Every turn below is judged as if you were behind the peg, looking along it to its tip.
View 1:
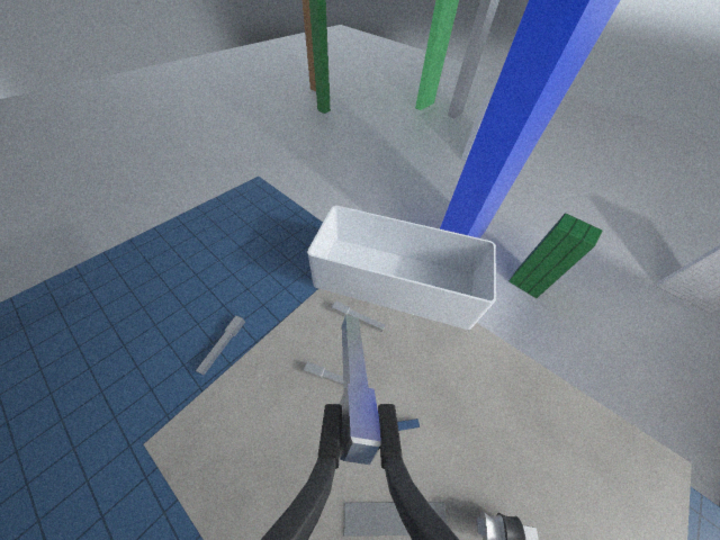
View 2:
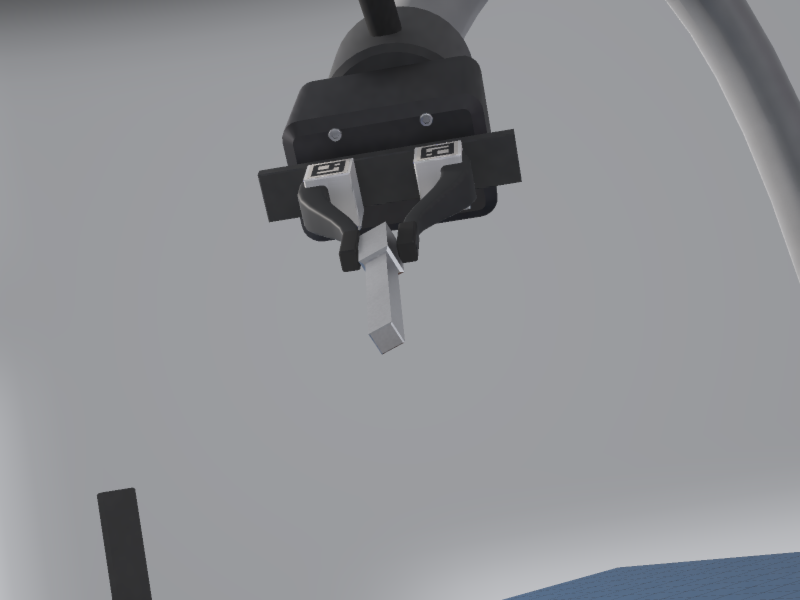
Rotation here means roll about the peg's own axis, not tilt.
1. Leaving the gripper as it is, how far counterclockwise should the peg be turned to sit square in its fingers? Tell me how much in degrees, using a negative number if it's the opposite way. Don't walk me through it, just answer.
20
